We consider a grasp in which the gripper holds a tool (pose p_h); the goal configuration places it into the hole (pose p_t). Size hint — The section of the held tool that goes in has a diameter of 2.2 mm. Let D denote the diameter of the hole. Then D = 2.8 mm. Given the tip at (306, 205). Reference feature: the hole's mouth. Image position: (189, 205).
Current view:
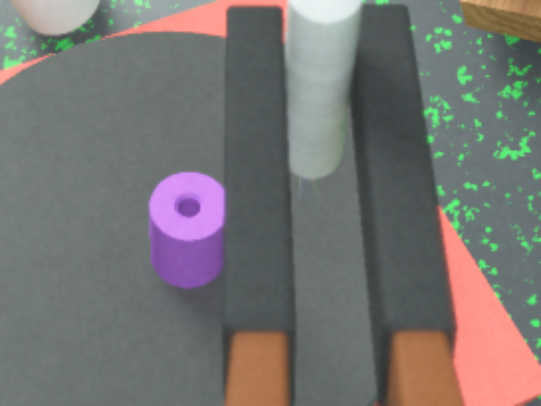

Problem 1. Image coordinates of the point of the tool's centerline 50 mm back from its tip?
(324, 6)

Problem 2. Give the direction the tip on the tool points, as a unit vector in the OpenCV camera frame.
[0.01, 0.55, 0.83]

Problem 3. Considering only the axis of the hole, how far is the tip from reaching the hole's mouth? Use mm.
3 mm

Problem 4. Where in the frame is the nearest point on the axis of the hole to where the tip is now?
(189, 193)

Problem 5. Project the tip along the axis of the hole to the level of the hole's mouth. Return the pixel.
(305, 216)

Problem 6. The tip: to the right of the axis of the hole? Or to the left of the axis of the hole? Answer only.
right

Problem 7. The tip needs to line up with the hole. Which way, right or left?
left

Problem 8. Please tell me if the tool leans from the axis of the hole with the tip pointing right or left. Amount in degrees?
right, 2°

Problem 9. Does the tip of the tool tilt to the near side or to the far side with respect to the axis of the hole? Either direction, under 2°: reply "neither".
far side

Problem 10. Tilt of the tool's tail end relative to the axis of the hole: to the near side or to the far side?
near side
